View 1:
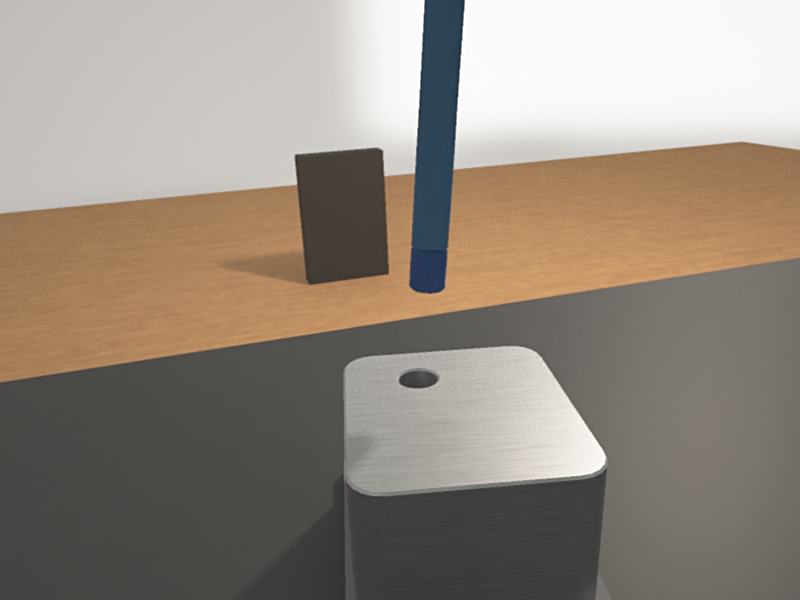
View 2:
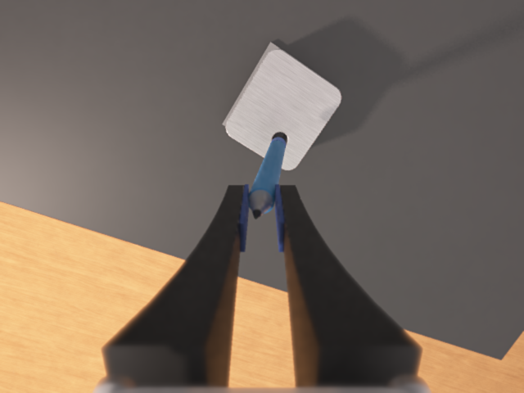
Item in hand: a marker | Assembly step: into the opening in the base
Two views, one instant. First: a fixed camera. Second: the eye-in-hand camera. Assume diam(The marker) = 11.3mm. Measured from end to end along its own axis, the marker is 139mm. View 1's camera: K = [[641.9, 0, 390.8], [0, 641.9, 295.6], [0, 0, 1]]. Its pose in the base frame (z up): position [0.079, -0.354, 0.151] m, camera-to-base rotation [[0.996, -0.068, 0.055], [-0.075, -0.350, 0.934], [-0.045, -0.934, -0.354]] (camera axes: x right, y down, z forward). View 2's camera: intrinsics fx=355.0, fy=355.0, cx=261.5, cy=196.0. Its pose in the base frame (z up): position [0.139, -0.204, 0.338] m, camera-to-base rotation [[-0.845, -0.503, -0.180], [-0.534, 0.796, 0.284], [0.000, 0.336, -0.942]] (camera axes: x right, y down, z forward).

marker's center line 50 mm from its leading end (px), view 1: (437, 123)
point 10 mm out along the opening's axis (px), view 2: (280, 142)
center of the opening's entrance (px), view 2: (280, 140)
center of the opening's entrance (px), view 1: (418, 378)
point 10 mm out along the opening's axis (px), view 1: (417, 350)
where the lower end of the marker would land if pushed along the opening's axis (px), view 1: (429, 377)
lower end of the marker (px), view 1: (426, 289)

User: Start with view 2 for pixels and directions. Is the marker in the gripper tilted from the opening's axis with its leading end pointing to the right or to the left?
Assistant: right

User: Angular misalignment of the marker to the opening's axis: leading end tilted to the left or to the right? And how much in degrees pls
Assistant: right, 6 deg

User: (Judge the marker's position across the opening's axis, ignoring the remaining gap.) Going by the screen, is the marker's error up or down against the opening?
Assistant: The error is up on the screen.

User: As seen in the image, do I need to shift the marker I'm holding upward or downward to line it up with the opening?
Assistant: downward
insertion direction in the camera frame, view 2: [0.00, -0.34, 0.94]
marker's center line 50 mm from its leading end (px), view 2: (273, 160)
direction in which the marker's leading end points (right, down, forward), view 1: [-0.04, 0.95, 0.30]
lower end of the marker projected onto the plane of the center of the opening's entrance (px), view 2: (276, 137)
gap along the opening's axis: 31 mm
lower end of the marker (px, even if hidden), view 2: (278, 144)

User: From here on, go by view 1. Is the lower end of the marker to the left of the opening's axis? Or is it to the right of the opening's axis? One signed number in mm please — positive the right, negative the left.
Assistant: 4

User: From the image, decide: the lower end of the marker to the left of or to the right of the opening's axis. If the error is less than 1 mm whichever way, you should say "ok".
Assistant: right
